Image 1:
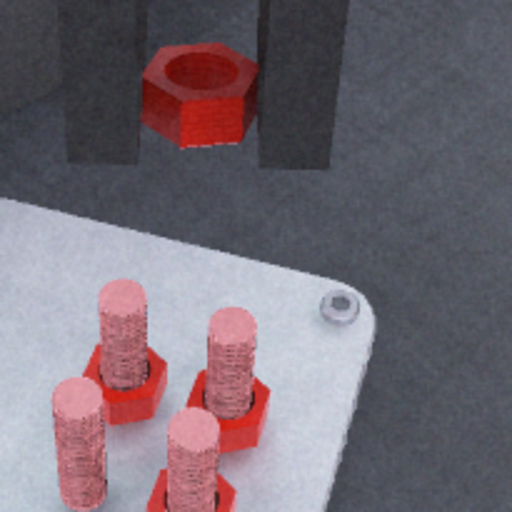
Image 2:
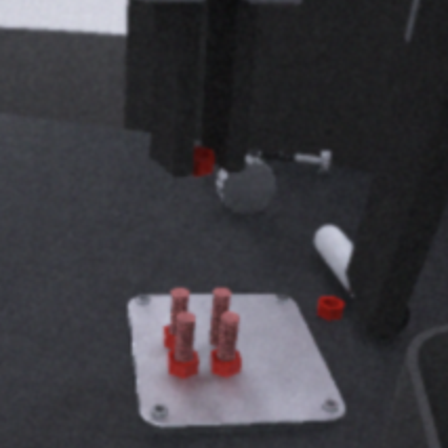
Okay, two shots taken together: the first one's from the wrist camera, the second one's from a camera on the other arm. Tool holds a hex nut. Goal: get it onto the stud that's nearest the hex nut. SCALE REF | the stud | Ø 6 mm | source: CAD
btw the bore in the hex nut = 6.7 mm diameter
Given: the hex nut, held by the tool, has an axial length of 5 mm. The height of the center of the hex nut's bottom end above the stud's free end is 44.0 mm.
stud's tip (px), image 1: (193, 428)
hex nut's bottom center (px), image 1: (199, 118)
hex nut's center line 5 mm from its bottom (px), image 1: (201, 71)
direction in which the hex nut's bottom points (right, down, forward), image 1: [-0.04, 0.83, 0.56]
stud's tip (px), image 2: (180, 292)
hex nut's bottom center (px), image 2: (195, 168)
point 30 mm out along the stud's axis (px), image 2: (185, 207)
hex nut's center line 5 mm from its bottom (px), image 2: (197, 153)
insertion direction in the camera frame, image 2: [-0.02, 0.84, 0.54]
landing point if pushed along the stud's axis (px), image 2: (186, 297)
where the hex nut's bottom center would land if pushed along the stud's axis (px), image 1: (191, 398)
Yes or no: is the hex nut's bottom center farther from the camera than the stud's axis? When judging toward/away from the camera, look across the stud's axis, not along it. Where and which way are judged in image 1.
yes
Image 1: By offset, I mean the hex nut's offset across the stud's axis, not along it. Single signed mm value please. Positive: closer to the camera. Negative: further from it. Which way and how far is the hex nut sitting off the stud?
-4.0
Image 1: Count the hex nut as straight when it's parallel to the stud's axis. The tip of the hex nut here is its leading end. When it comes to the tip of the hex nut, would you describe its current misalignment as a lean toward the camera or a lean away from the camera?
Toward
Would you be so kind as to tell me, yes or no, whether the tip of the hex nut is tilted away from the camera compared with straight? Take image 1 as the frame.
No
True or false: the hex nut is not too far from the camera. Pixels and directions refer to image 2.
True
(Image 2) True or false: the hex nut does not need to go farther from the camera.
False
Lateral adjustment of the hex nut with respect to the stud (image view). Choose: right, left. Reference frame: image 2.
Left
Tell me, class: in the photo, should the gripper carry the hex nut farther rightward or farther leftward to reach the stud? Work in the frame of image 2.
It should carry it farther leftward.
